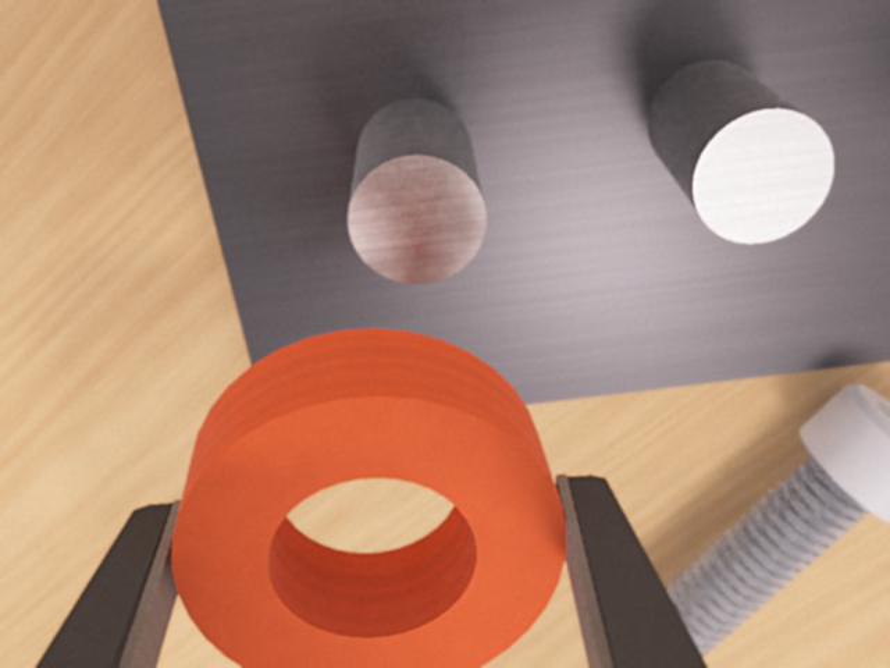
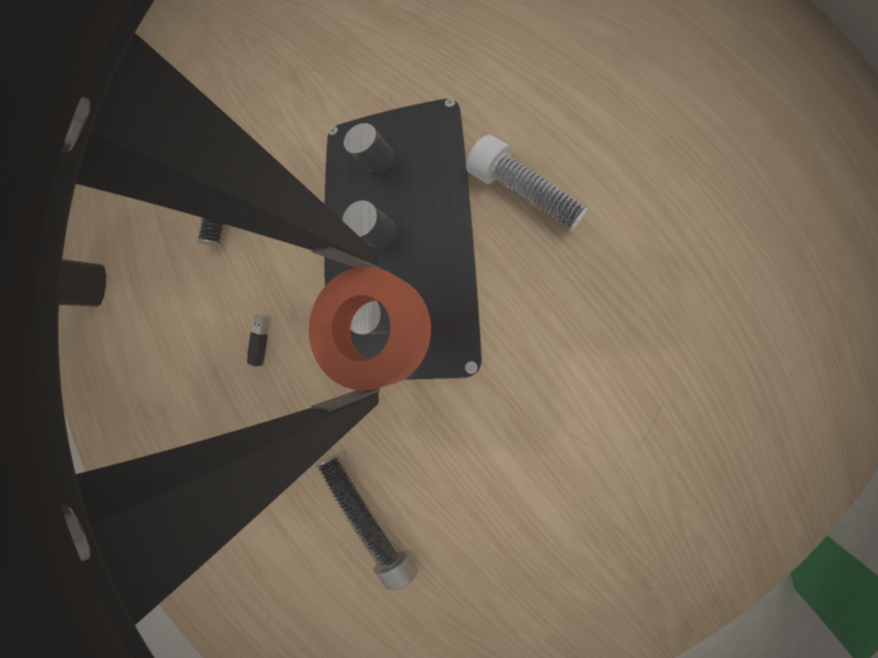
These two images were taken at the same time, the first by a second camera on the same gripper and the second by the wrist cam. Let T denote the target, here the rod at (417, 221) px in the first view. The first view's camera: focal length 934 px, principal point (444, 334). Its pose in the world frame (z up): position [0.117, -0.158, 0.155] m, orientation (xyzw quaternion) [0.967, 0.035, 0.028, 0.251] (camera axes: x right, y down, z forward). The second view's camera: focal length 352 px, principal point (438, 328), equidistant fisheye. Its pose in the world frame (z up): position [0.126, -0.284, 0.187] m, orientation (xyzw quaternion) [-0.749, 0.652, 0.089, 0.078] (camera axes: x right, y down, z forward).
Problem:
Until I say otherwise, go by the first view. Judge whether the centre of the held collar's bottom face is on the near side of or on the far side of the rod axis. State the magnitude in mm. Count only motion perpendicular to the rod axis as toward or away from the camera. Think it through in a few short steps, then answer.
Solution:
The first view: leading end at (369, 481), rod at (417, 221)
The second view: leading end at (376, 330), rod at (362, 314)
Let g be the gap along the axis, d the offset away from the first view's camera, and s the offset to the right in the first view
s ≈ -5.7 mm
In the first view it looks 31.7 mm out along the axis: 0.38 g + 0.92 d + 0.05 s = 31.7
In the second view it looks -6.1 mm out along the axis: 0.44 g - 0.9 d = -6.1
Solving: g = 31.0 mm, d = 21.9 mm
Final answer: Far side, 21.9 mm

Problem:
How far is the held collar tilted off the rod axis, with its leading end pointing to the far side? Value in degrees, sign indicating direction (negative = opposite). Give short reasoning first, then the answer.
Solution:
Leading end at (369, 481)
10 mm back along its center line: (372, 535)
If it were straight, that would be at (366, 535)
The difference has a component of 0.6 px to the near side
At about 6.71 px/mm, that's 0.6 / 6.71 = 0.1 mm
Its back end leans asin(0.1 / 10) = 1° that way, so its leading end points to the far side
Final answer: 1

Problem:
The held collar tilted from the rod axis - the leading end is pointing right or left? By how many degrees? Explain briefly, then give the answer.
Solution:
Leading end at (369, 481)
10 mm back along its center line: (372, 535)
If it were straight, that would be at (366, 535)
The difference has a component of 5.4 px right
At about 8.75 px/mm, that's 5.4 / 8.75 = 0.6 mm
Its back end leans asin(0.6 / 10) = 3° that way, so its leading end points left
Final answer: Left, 3 degrees
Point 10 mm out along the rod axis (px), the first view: (418, 250)
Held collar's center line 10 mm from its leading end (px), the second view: (365, 328)
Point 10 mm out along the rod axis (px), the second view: (352, 313)
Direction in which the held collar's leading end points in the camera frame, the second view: [0.24, 0.06, 0.97]
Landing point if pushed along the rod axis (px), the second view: (403, 330)
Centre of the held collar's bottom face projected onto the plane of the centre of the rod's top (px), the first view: (376, 355)
